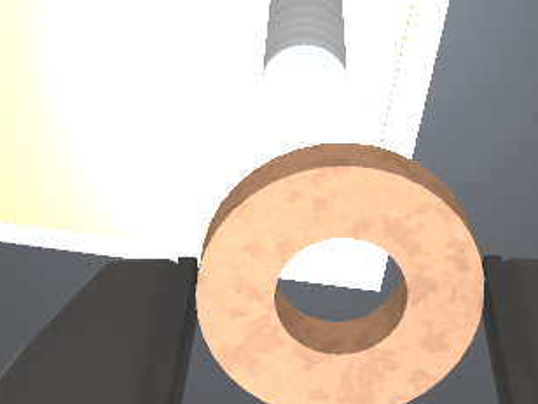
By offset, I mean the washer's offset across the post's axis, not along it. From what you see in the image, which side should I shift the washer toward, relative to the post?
The left
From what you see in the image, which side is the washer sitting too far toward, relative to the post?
The right
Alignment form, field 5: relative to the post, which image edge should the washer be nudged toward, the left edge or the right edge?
Left edge
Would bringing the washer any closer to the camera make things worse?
Yes
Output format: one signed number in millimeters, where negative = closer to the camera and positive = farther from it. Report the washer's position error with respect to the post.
-3
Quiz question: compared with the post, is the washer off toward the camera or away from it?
Toward it
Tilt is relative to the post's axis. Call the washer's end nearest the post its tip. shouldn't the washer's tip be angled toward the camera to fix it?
yes
